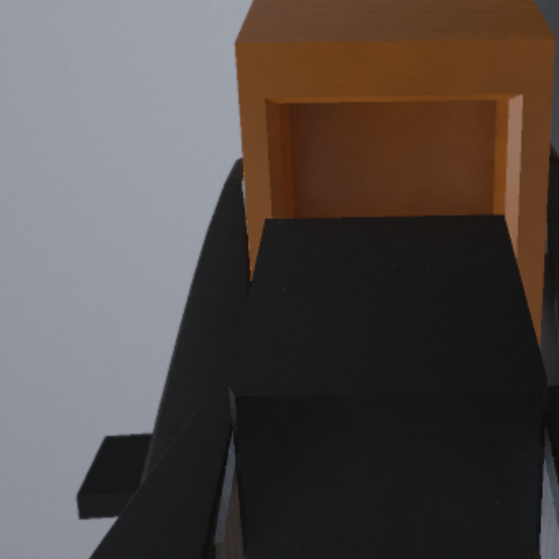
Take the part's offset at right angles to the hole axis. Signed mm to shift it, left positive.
-1.9 mm
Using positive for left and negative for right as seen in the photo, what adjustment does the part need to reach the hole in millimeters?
-1.9 mm
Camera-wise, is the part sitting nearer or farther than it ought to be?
farther
